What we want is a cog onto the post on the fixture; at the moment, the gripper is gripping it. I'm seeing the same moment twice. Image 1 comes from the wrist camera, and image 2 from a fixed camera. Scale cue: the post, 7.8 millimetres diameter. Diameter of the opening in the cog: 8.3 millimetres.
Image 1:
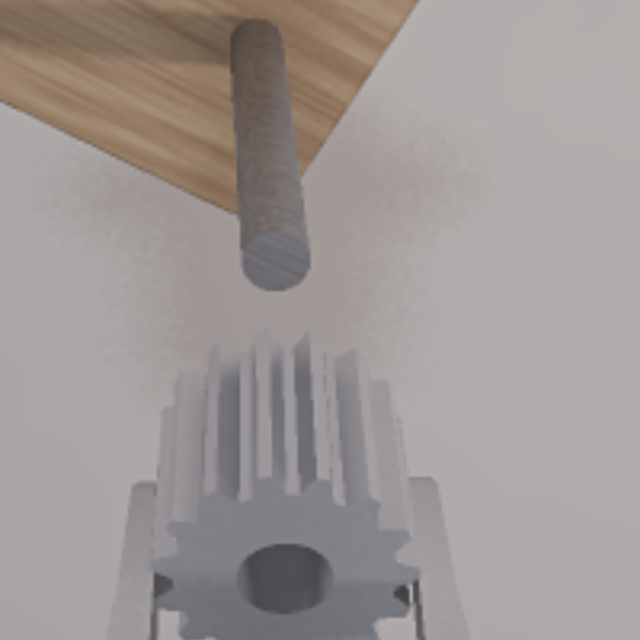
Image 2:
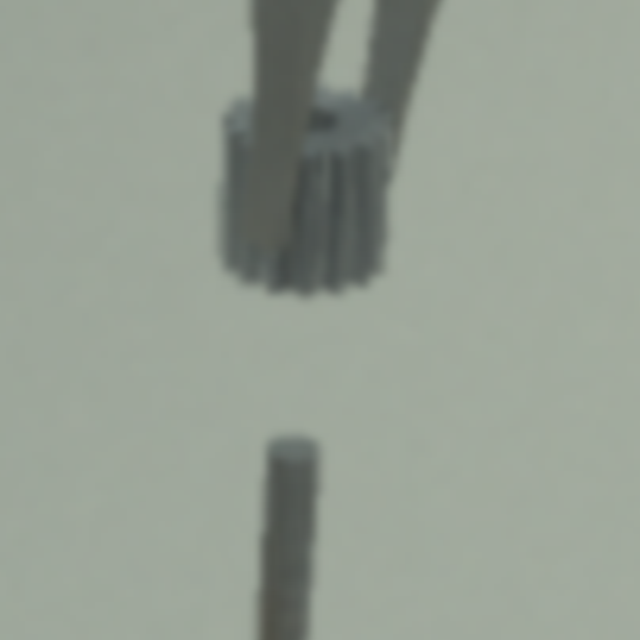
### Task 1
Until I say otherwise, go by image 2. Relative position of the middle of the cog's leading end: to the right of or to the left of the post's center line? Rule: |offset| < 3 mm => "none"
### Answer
none
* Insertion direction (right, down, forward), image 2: [-0.05, 0.80, 0.60]
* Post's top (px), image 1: (276,262)
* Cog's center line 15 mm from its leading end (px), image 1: (283,533)
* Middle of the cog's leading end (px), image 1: (281,427)
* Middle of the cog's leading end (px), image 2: (303,259)
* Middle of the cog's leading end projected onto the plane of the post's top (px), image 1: (267,264)
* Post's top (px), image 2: (293,447)
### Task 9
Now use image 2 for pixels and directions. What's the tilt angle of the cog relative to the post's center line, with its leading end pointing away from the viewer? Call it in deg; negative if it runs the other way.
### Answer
2
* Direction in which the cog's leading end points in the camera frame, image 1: [-0.02, -0.61, 0.79]
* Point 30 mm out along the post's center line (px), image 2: (305,253)
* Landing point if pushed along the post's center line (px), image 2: (291,450)
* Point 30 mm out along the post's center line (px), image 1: (291,428)
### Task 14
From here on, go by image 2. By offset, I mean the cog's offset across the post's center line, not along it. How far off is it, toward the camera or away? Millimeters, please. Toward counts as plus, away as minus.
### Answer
+0.9 mm
